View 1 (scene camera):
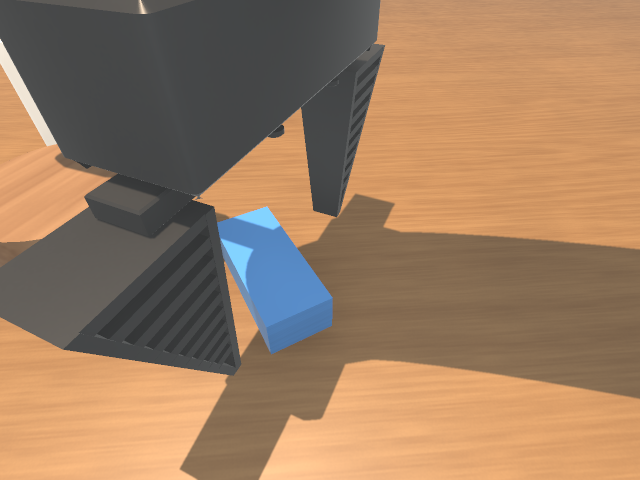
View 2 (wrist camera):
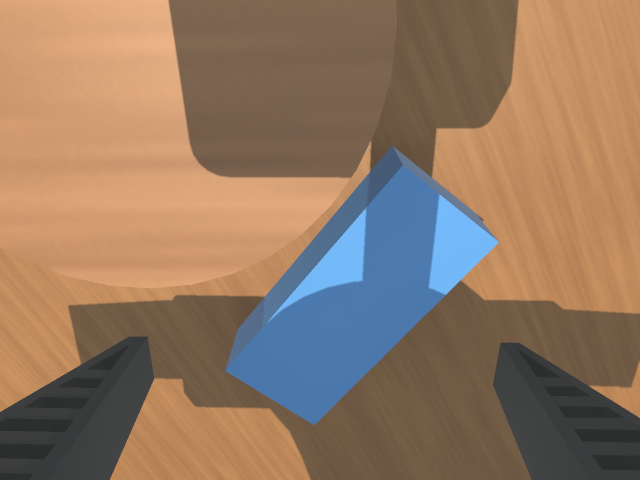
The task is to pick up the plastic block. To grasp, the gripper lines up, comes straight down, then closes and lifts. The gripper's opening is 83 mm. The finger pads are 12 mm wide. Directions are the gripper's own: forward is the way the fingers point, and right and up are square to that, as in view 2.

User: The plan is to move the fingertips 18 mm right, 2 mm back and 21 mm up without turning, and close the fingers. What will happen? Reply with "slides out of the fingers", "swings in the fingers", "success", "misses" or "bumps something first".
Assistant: misses
